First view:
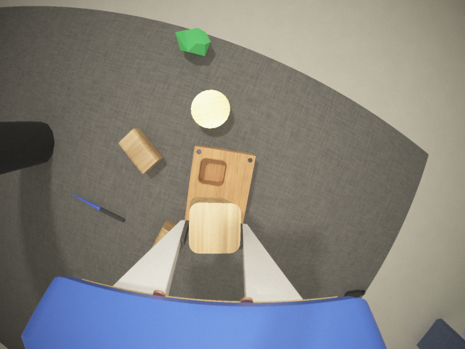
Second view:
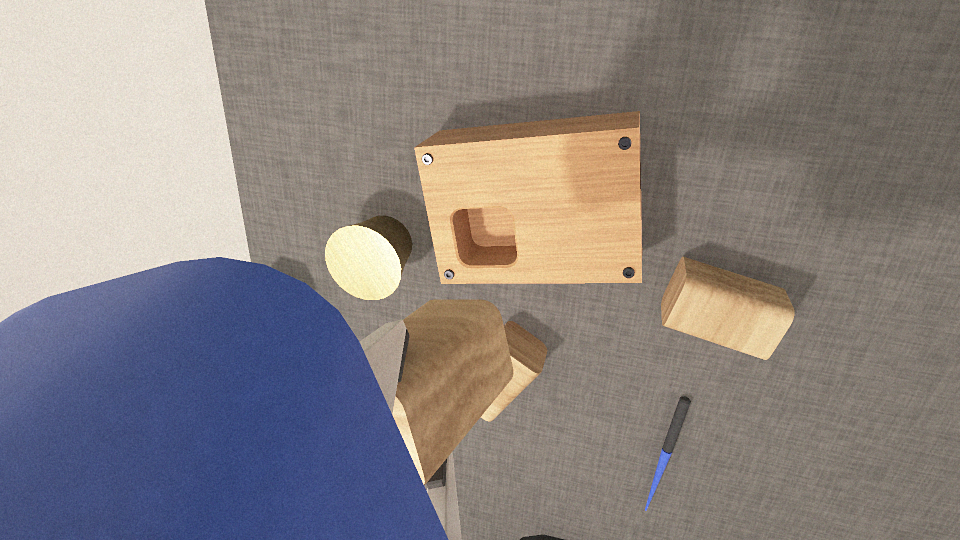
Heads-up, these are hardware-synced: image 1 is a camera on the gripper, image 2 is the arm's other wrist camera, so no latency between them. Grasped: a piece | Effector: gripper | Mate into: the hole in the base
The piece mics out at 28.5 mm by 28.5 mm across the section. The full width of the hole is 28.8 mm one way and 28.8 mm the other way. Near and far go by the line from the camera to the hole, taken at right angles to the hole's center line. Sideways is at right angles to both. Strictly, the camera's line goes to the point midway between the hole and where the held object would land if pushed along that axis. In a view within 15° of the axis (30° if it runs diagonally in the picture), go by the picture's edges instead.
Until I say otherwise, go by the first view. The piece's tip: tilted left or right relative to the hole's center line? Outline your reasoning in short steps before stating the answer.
Tip at (208, 216)
30 mm back along its center line: (212, 223)
If it were straight, that would be at (206, 232)
The difference has a component of 5.7 px right
At about 1.59 px/mm, that's 5.7 / 1.59 = 3.6 mm
Its tail end leans asin(3.6 / 30) = 7° that way, so its tip points left
Final answer: left
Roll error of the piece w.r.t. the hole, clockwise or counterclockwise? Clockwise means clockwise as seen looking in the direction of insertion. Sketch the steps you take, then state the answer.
Across its tip, its midline runs from (189, 215) to (227, 216)
Matched to the hole, that would run from (189, 213) to (227, 218)
So it's rolled about 7° counterclockwise
Final answer: counterclockwise
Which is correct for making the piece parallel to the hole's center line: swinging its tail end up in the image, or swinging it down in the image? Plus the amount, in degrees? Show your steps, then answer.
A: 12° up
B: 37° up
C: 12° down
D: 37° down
Tip at (208, 216)
30 mm back along its center line: (212, 223)
If it were straight, that would be at (206, 232)
The difference has a component of 8.9 px up in the image
At about 1.46 px/mm, that's 8.9 / 1.46 = 6.1 mm
Its tail end leans asin(6.1 / 30) = 12° that way, so its tip points down in the image
Final answer: C
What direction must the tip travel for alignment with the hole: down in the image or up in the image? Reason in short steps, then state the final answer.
Tip at (208, 216), hole at (212, 172)
Gap along the axis ≈ 87.7 mm
Pushed straight in, it lands at (211, 188)
Its miss has a component of 16.4 px down in the image
Scale that way ≈ 0.88 px/mm
Offset = 16.4 / 0.88 = 18.6 mm
Final answer: up
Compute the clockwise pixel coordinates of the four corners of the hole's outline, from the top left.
(201, 157), (227, 161), (223, 187), (197, 183)
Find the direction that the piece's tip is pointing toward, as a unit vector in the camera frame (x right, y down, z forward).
[-0.20, 0.03, 0.98]
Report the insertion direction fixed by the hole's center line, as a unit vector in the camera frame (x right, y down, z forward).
[-0.09, -0.18, 0.98]
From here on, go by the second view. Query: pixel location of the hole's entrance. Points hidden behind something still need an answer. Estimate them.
(484, 238)
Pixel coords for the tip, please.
(467, 341)
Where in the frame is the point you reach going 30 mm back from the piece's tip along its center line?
(410, 394)
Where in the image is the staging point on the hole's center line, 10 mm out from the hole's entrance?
(478, 247)
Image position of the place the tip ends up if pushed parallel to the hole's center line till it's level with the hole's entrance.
(522, 232)
